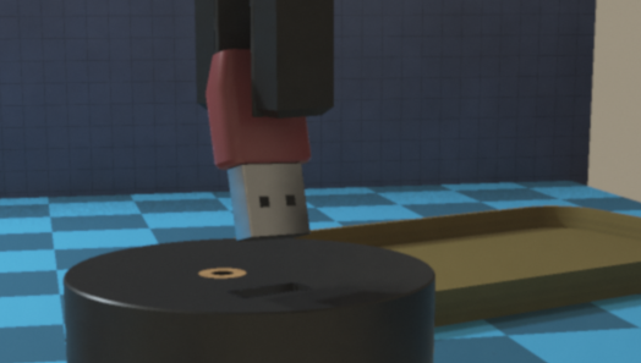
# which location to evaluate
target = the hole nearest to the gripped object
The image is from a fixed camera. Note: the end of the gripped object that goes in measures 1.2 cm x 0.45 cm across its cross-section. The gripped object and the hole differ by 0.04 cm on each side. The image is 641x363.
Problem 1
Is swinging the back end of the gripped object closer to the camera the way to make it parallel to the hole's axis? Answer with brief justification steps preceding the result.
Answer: If it were straight, the gripped object would be seen about 80° from end-on
It's seen about 95° from end-on
Its back end leans 95 - 80 = 15° farther from the camera, so its lower end points closer to the camera
So: Yes
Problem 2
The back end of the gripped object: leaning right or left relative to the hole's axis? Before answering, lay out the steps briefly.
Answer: Lower end at (274, 238)
30 mm back along its center line: (250, 56)
If it were straight, that would be at (272, 50)
The difference has a component of 23.0 px left
At about 6.25 px/mm, that's 23.0 / 6.25 = 3.7 mm
Its back end leans asin(3.7 / 30) = 7° that way, so its lower end points right
So: Left
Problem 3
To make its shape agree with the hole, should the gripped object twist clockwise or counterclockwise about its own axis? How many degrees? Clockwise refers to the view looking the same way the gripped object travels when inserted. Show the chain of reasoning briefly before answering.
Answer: Across its lower end, its midline runs from (243, 240) to (303, 236)
Matched to the hole, that would run from (241, 240) to (305, 235)
So it's rolled about 6° counterclockwise
So: Clockwise, 6°
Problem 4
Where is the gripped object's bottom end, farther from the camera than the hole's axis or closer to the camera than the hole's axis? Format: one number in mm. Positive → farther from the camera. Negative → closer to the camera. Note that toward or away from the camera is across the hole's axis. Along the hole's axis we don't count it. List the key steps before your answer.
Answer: Lower end at (274, 238), hole at (270, 290)
Gap along the axis ≈ 8.8 mm
Pushed straight in, it lands at (274, 290)
Its miss has a component of 0.8 px closer to the camera
Scale that way ≈ 1.32 px/mm
Offset = 0.8 / 1.32 = 0.6 mm
So: -0.6
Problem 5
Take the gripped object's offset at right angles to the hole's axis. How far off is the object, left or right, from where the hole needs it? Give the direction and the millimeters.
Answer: 0.7 mm right
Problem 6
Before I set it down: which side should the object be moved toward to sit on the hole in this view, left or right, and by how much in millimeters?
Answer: Left, 0.7 millimeters
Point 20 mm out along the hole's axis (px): (269, 168)
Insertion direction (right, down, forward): [0.00, 0.98, 0.21]
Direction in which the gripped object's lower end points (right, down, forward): [0.13, 0.99, -0.04]
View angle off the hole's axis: 78°
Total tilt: 16°
